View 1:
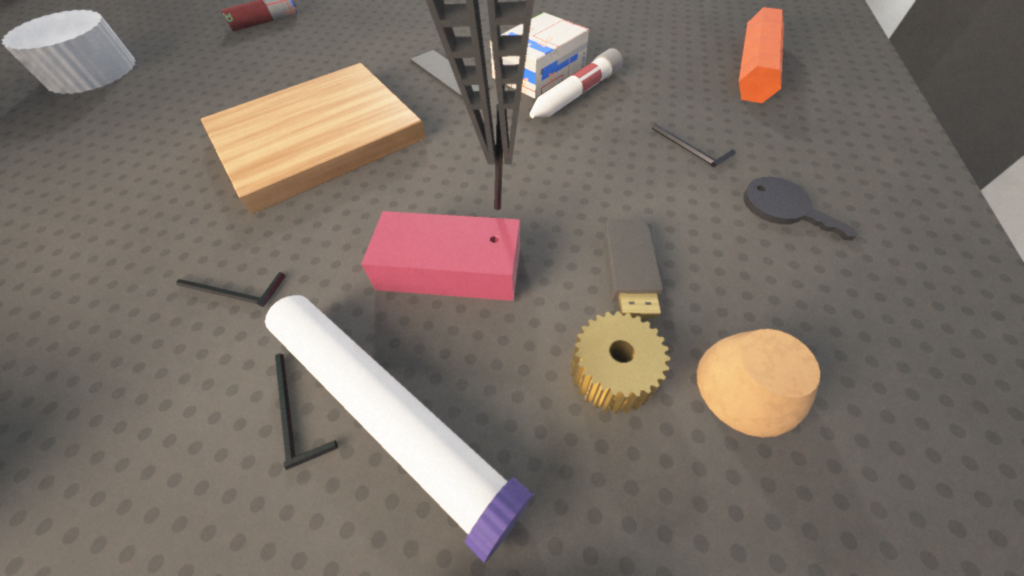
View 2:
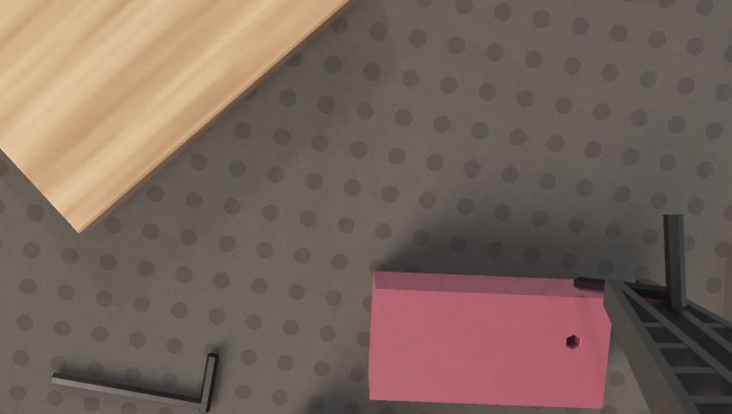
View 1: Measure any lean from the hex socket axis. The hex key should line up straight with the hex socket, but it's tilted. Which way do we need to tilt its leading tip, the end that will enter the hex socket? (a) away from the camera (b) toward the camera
a
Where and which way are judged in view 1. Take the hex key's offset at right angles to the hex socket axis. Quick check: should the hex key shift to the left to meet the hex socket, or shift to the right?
It should shift to the left.
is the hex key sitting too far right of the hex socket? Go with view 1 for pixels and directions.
yes
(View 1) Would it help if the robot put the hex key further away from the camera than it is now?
No
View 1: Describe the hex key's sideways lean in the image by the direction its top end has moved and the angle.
Right, 6°
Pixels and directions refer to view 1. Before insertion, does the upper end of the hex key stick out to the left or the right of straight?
right
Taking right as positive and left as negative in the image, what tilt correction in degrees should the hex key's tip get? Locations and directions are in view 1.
6°
